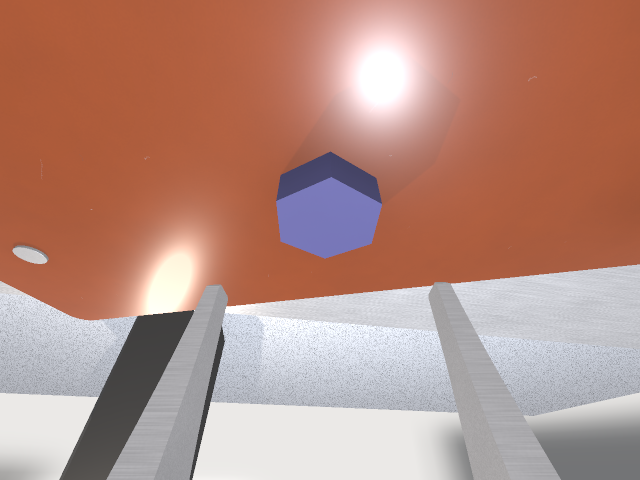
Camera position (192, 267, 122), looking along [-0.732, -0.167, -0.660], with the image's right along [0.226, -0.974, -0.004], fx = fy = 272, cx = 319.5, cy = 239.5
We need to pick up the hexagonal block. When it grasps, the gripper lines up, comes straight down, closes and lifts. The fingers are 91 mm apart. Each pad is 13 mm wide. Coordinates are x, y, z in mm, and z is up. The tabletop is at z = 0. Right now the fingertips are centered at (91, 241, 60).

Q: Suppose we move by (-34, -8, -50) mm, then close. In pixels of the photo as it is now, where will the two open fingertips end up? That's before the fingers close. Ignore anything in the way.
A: (256, 251) and (394, 249)

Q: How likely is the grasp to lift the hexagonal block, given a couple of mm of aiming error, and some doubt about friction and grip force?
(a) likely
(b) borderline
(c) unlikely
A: c
